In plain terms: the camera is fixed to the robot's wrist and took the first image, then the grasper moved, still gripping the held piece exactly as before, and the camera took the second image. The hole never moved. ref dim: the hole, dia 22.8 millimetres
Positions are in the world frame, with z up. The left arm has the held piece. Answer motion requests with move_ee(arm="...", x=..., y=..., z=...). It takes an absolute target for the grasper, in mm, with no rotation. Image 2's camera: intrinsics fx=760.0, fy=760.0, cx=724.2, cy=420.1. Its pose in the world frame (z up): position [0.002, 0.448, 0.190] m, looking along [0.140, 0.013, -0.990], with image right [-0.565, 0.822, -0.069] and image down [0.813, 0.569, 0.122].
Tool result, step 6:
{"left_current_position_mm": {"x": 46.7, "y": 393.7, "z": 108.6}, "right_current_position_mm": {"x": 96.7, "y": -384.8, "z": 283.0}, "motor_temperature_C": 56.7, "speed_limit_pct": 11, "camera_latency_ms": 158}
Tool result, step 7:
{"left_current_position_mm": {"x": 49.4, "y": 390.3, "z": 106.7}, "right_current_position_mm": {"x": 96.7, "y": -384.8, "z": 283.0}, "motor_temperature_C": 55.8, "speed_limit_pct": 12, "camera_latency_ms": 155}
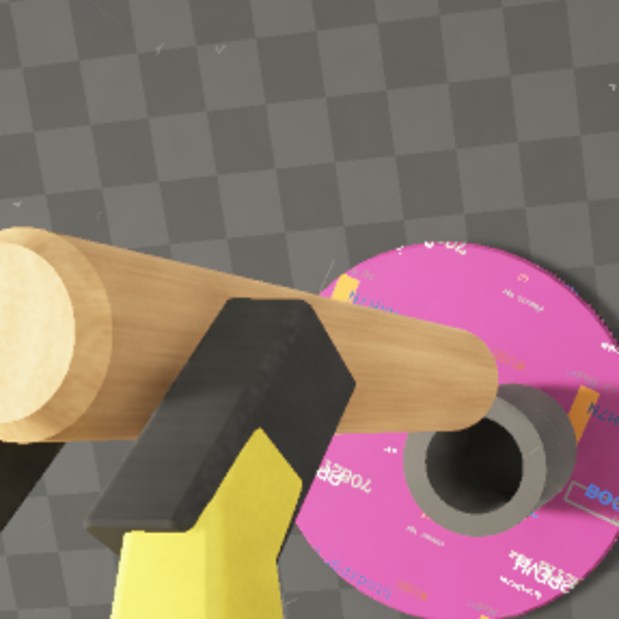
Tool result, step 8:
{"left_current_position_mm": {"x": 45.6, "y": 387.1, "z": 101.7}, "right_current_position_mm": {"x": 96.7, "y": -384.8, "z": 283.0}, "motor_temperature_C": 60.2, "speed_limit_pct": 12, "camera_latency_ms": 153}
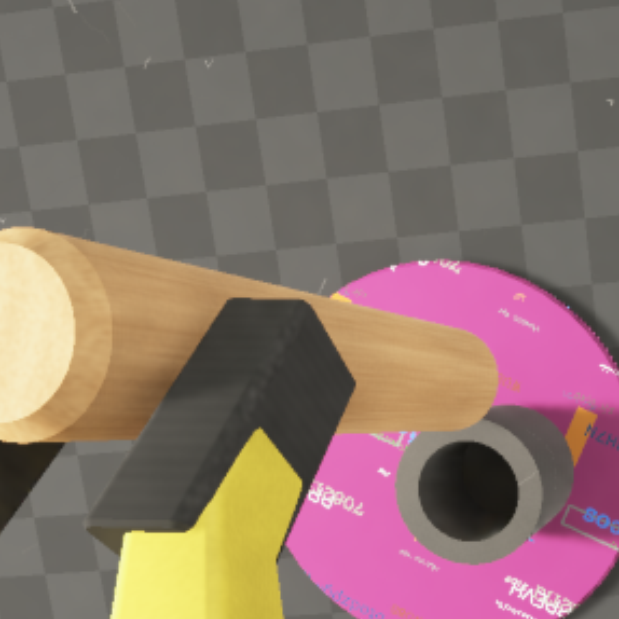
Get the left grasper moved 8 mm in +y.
move_ee(arm="left", x=45.6, y=395.1, z=101.7)
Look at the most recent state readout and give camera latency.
153 ms
